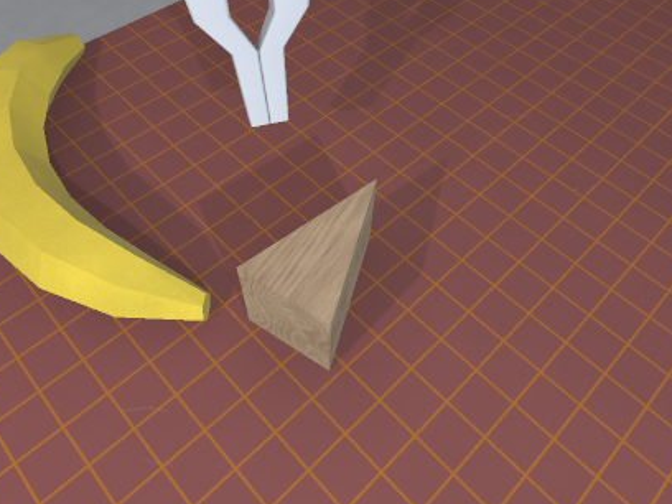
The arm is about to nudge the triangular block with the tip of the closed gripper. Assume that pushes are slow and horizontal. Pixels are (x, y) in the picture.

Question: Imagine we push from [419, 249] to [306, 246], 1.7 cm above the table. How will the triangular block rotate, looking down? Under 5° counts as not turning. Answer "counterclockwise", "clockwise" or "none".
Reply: counterclockwise
